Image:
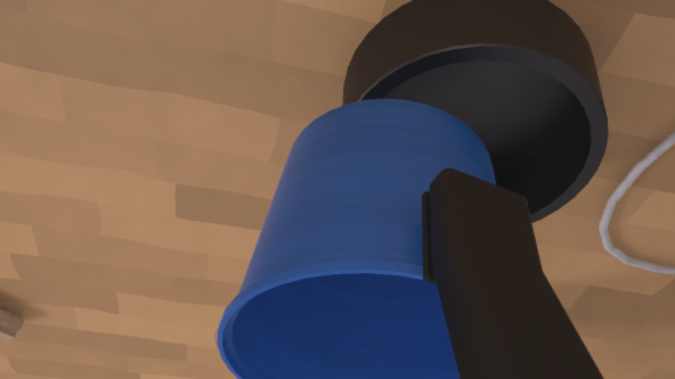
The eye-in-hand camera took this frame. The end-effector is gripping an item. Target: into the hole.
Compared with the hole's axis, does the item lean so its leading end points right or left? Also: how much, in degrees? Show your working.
Leading end at [389, 180]
30 mm back along its center line: [381, 283]
If it were straight, that would be at [387, 284]
The difference has a component of 5.8 px left
At about 4.66 px/mm, that's 5.8 / 4.66 = 1.2 mm
Its rear end leans asin(1.2 / 30) = 2° that way, so its leading end points right
So: right, 2 deg

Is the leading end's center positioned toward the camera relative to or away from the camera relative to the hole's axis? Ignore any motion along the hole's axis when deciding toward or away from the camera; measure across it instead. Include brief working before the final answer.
Leading end at [389, 180], hole at [471, 157]
Gap along the axis ≈ 15.5 mm
Pushed straight in, it lands at [389, 133]
Its miss has a component of 27.5 px toward the camera
Scale that way ≈ 2.88 px/mm
Offset = 27.5 / 2.88 = 9.5 mm
So: toward

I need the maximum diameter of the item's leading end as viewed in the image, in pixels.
206 px

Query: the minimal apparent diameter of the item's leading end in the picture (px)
144 px

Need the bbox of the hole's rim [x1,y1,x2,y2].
[356, 61, 590, 229]

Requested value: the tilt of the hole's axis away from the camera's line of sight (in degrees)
46 deg

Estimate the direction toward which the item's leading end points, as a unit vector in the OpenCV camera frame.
[0.07, -0.84, 0.54]
